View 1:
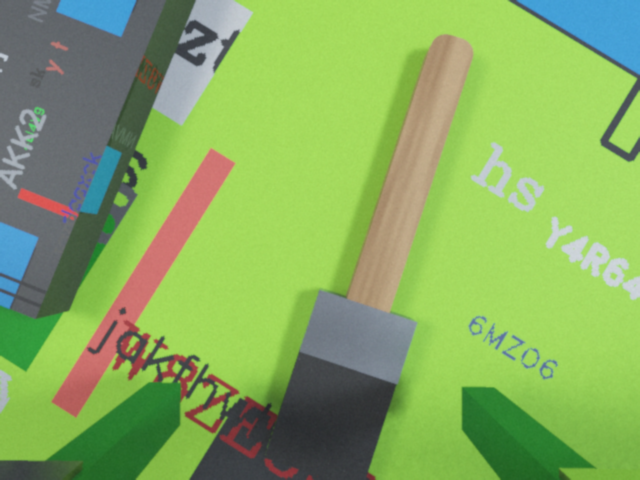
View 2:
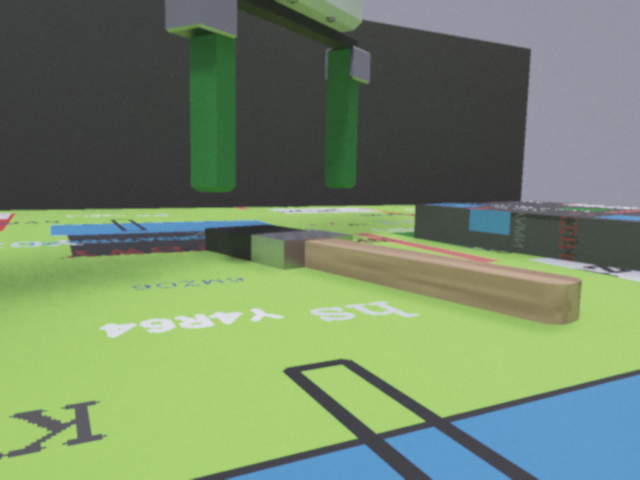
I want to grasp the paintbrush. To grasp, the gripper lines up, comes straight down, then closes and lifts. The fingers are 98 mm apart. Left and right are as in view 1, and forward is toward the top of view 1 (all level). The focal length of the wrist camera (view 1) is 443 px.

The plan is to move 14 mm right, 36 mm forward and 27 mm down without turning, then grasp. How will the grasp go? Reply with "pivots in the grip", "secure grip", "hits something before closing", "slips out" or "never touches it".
secure grip

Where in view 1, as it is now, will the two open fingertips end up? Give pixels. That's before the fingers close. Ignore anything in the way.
[238, 292] and [473, 294]

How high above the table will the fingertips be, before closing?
6 mm

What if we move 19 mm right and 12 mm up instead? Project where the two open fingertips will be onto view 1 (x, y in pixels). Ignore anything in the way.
[228, 413] and [529, 417]

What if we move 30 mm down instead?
[204, 377] and [437, 381]

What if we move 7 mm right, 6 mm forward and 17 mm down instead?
[213, 371] and [464, 374]

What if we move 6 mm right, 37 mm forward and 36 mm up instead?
[165, 311] and [522, 315]

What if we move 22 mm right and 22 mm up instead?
[232, 426] and [555, 431]

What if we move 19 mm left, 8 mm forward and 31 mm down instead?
[160, 357] and [391, 360]

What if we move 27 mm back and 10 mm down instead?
[190, 466] and [451, 470]
